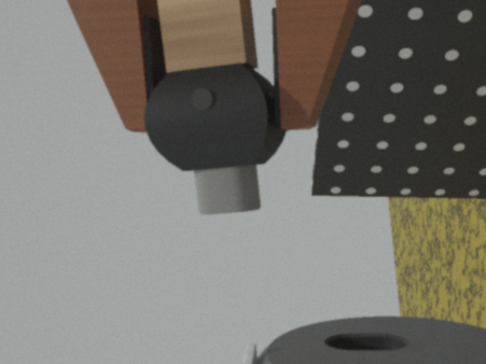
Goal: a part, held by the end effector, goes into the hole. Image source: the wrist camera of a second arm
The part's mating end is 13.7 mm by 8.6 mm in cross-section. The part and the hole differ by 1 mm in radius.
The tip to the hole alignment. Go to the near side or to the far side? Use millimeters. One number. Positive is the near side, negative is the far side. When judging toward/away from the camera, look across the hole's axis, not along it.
16.5

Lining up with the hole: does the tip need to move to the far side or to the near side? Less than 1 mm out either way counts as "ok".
near side

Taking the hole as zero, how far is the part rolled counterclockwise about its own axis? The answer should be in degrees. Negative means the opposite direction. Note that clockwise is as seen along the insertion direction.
-9

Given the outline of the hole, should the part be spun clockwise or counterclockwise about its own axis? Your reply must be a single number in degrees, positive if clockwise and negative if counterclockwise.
-9

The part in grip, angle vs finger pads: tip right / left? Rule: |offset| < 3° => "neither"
right

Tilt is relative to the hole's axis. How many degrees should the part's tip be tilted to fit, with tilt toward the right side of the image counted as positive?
-5°

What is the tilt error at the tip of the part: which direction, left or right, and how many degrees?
Right, 5°
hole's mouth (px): (366, 341)
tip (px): (230, 211)
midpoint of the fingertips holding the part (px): (221, 131)
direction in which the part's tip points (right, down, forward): [0.09, 0.98, 0.16]
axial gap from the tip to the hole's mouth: 24.5 mm
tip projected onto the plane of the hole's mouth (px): (233, 322)
